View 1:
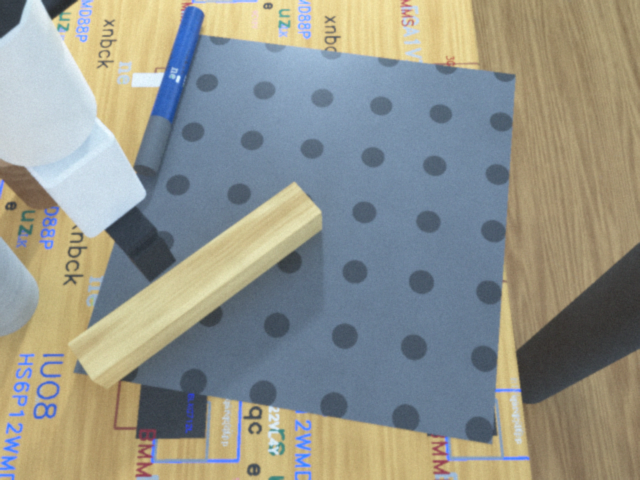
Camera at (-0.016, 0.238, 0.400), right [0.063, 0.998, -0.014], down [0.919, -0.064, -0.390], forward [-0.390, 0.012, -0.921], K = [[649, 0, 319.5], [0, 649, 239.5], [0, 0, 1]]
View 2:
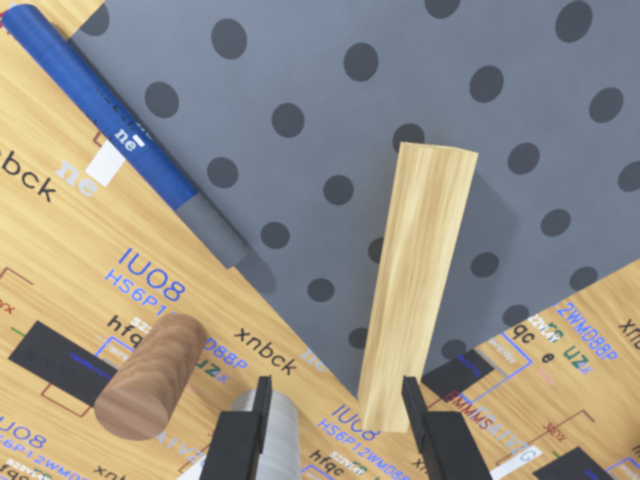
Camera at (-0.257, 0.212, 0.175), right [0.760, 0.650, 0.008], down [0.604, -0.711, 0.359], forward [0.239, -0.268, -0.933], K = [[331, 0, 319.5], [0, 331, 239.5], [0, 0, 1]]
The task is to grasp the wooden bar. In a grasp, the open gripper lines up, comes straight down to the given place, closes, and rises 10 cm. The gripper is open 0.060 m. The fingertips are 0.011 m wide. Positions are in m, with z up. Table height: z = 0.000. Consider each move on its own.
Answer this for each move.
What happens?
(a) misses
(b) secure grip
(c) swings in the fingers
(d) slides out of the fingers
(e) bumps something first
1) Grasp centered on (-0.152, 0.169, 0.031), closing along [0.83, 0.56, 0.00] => a
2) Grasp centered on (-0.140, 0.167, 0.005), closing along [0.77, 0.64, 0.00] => b
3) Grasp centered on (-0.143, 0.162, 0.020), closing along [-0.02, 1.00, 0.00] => e
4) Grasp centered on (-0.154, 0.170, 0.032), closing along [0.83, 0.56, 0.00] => a
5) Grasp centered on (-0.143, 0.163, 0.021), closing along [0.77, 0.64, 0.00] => b
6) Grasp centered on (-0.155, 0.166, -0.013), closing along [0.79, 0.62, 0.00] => e
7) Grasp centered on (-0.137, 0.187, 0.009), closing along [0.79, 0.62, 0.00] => e
